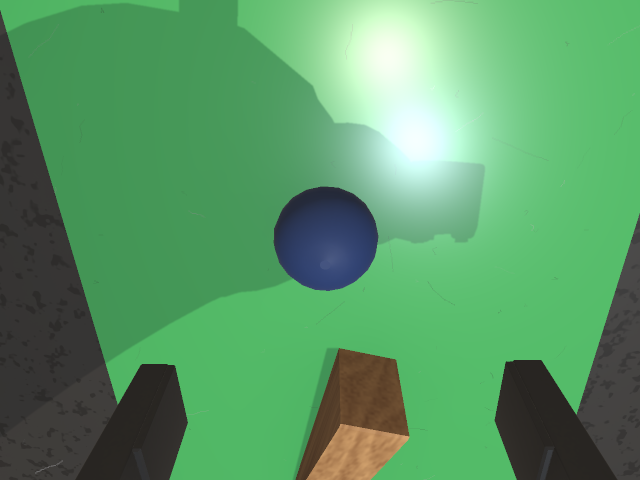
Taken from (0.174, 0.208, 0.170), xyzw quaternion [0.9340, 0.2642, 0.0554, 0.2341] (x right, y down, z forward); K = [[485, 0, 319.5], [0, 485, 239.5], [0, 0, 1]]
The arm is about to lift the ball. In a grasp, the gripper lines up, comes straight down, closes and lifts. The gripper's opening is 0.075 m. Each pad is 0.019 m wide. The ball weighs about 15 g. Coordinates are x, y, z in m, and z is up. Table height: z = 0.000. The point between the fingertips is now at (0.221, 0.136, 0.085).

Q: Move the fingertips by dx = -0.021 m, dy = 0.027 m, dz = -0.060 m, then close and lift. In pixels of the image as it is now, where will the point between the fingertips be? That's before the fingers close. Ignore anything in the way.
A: (325, 169)

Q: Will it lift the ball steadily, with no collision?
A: No.

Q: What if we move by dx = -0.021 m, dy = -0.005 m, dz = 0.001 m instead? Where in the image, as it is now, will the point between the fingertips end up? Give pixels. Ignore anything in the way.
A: (249, 374)

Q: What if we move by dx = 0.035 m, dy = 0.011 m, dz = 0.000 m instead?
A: (483, 421)

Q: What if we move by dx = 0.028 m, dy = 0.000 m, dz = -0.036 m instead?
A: (413, 343)

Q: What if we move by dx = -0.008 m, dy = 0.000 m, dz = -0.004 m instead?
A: (309, 367)

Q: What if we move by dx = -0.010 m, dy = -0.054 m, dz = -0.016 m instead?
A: (215, 449)

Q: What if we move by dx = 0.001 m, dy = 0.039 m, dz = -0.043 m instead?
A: (415, 193)

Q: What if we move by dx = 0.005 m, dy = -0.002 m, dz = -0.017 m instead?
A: (348, 357)
